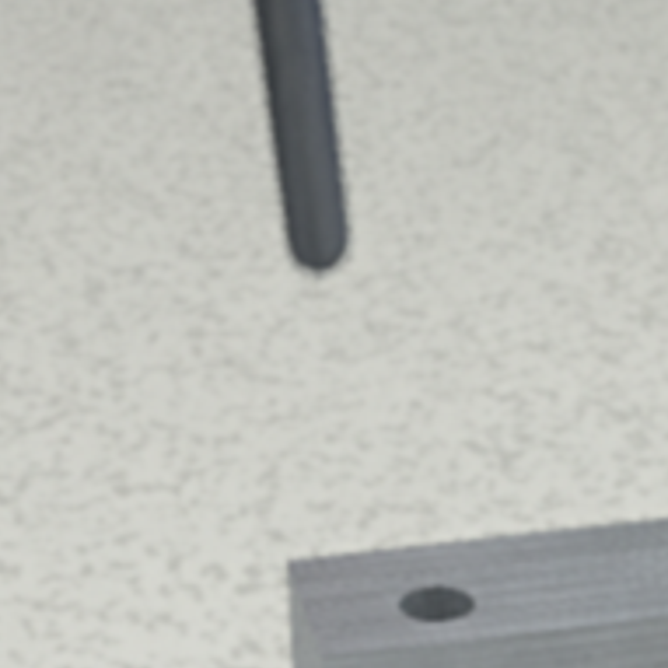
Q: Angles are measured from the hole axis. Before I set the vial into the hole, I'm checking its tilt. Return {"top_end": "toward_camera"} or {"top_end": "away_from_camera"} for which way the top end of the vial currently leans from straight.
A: {"top_end": "toward_camera"}

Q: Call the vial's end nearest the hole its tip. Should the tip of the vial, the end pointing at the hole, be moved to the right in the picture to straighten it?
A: No

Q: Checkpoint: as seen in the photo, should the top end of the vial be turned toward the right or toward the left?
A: right

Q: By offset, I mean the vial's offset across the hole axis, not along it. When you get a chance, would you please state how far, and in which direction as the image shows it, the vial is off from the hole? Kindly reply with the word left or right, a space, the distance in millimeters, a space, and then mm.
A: left 12 mm

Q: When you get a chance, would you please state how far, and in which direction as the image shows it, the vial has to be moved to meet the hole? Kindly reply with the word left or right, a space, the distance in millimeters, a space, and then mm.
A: right 12 mm

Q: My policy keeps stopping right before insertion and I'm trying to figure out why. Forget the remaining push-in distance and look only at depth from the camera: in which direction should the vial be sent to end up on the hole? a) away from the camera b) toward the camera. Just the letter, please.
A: b
